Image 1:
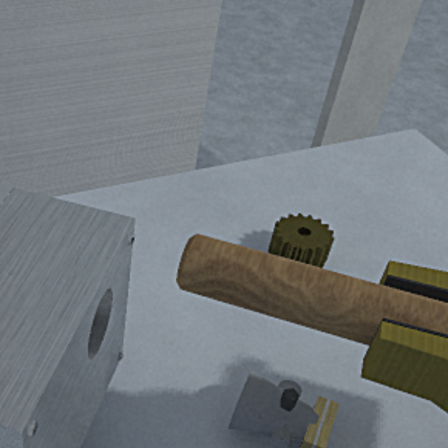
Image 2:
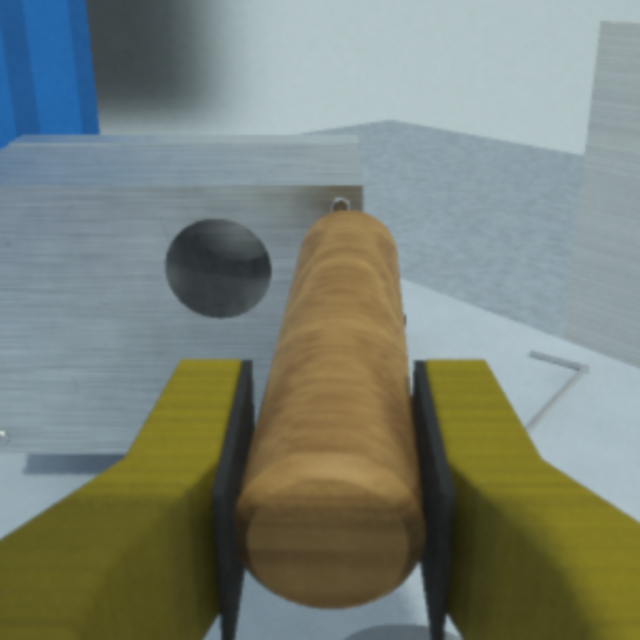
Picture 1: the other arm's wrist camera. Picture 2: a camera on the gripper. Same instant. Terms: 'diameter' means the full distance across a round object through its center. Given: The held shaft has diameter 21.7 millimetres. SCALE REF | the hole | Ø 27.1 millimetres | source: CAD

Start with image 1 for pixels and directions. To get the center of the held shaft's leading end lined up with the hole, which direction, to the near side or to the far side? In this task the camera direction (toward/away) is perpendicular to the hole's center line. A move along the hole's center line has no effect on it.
near side
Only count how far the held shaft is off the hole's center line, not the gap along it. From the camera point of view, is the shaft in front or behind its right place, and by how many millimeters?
Behind, 16 mm
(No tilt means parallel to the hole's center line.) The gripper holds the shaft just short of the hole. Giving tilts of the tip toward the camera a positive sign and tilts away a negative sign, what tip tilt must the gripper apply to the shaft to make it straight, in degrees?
+2°
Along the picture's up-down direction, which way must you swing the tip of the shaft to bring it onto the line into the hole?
Downward
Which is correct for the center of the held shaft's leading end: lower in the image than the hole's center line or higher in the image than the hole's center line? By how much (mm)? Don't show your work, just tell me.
higher, 31 mm
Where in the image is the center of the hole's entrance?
(100, 324)
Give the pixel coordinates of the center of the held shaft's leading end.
(184, 260)
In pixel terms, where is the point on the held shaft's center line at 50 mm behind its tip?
(316, 298)
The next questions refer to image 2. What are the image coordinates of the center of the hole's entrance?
(218, 269)
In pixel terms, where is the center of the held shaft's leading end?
(348, 254)
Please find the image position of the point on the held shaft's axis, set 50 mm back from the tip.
(341, 353)
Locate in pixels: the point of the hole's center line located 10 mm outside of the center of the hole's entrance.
(212, 284)
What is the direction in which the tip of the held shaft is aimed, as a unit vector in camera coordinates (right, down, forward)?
[0.04, -0.38, 0.92]
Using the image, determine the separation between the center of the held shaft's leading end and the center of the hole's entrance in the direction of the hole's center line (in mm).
21 mm
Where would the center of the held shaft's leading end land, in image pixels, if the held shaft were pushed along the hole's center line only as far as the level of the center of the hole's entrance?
(347, 226)
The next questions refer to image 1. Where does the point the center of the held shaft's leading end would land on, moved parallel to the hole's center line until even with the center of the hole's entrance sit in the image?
(130, 246)
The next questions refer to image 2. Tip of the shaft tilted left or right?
Right
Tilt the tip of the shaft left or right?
Left
